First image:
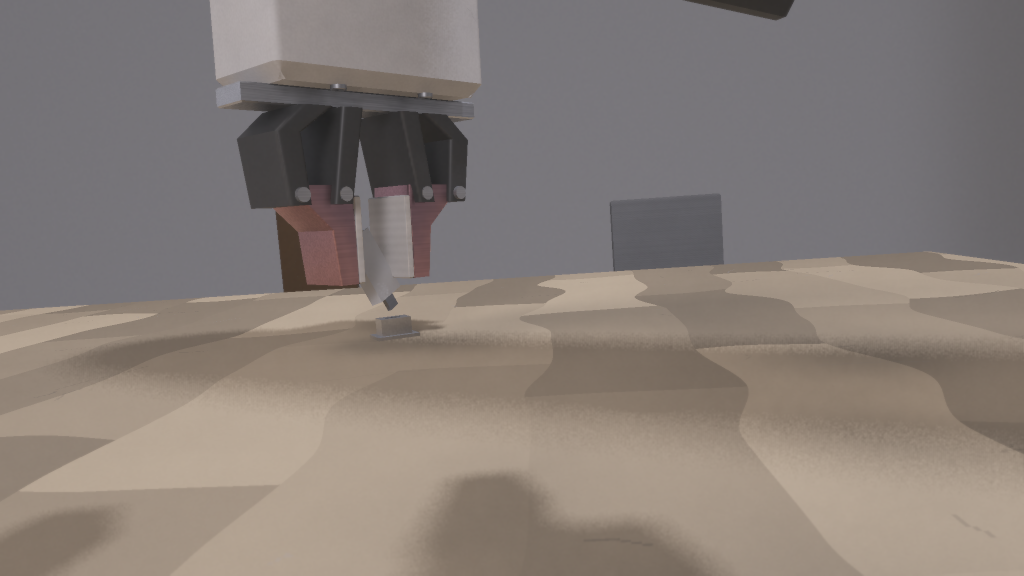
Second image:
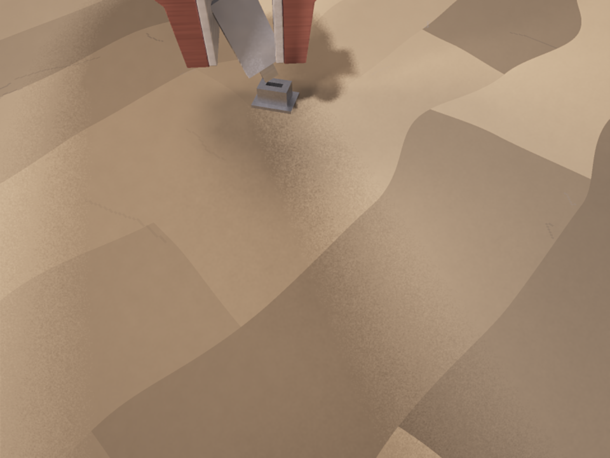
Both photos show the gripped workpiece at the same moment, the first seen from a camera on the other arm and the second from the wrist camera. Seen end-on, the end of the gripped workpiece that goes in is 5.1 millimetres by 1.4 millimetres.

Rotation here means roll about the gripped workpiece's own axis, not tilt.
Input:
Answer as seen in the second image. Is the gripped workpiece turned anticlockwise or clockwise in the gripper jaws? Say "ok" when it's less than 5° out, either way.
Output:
anticlockwise

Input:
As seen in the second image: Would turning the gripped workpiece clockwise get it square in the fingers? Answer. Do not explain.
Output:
yes

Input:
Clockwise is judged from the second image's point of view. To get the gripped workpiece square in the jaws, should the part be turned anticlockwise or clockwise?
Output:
clockwise
